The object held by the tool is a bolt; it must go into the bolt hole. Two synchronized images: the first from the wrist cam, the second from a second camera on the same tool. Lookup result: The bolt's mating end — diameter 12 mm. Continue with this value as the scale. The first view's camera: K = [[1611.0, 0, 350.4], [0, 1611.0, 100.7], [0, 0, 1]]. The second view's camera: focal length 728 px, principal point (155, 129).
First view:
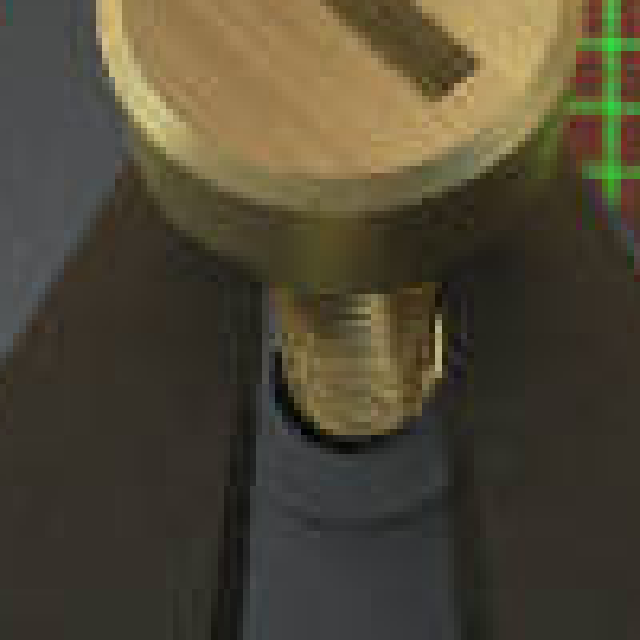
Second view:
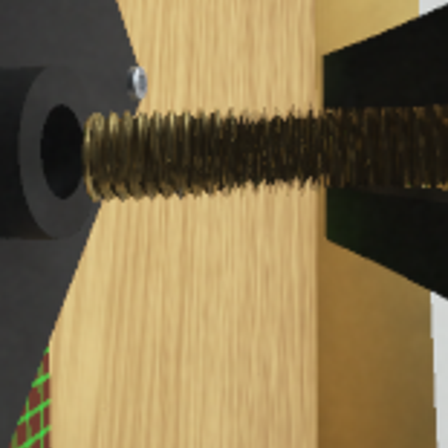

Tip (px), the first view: (361, 366)
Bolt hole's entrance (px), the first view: (349, 372)
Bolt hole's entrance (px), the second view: (63, 151)
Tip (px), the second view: (92, 157)
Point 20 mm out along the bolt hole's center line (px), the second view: (207, 147)
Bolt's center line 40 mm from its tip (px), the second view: (408, 144)
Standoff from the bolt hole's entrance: 4 mm
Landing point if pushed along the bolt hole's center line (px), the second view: (63, 158)
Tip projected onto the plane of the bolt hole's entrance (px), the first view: (361, 373)
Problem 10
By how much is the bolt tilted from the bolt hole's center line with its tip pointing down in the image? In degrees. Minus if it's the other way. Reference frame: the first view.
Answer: 11
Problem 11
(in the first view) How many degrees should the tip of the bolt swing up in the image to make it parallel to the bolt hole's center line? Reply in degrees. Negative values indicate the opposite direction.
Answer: 11
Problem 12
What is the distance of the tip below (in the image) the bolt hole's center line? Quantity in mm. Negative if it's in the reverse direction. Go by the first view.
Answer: 0
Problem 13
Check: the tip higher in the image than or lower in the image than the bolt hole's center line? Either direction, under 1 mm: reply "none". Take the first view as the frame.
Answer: none
